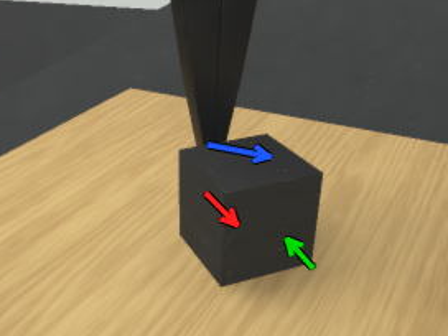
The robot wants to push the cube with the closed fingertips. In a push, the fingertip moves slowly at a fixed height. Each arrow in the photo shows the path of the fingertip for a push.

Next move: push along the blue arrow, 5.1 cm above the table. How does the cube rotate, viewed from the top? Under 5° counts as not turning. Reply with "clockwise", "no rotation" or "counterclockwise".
clockwise

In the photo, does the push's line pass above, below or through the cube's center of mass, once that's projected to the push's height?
Above it

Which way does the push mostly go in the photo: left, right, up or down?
right
